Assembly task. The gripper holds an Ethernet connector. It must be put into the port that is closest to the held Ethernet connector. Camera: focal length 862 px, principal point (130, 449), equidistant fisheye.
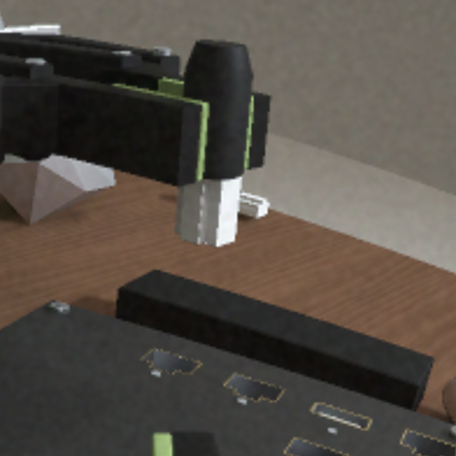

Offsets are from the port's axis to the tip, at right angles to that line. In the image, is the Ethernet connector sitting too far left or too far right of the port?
Right
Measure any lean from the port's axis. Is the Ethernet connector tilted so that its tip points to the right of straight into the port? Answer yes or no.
yes
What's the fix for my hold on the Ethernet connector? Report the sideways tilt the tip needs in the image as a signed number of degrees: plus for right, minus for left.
-3.0°
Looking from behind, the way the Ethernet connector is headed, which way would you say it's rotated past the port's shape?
Clockwise.
